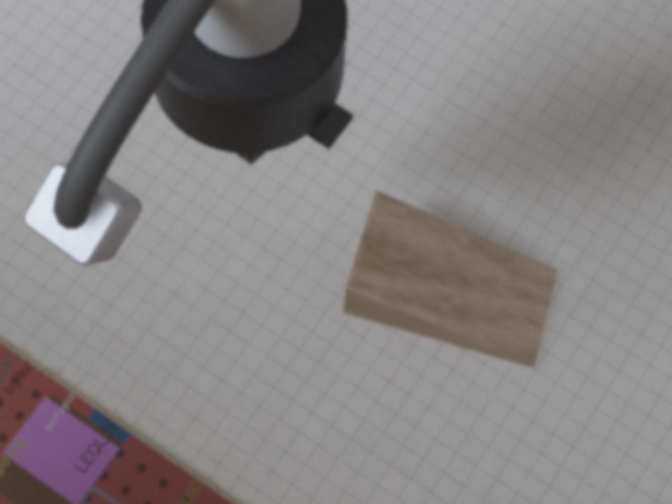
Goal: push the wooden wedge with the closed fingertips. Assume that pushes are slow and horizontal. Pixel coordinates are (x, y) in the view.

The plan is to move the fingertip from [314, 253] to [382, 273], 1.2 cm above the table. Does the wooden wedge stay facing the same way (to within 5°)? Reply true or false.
true
